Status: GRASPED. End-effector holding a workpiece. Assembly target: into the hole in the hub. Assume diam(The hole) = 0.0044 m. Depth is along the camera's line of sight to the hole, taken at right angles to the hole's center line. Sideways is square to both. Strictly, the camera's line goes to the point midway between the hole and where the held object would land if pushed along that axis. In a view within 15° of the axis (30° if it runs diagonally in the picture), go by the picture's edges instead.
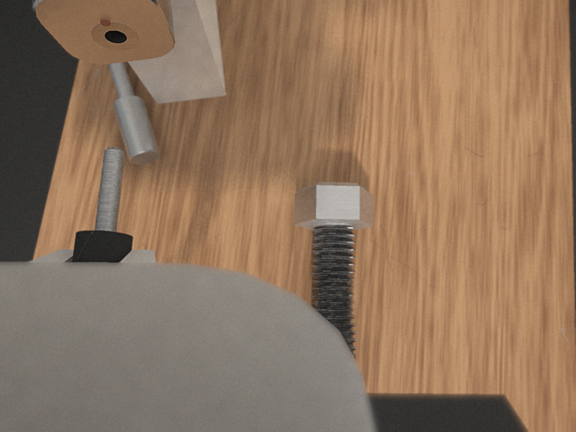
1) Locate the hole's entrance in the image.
(115, 36)
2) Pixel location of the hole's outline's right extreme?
(126, 38)
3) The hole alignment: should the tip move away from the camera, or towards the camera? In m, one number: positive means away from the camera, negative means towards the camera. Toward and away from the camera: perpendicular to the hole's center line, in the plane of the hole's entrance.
-0.0026
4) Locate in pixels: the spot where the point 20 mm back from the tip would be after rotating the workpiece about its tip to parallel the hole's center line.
(120, 245)
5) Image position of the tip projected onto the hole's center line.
(121, 145)
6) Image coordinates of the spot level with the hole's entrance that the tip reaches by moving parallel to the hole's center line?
(109, 43)
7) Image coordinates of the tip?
(115, 149)
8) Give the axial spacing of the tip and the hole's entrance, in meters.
0.0246 m
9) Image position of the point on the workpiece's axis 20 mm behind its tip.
(104, 245)
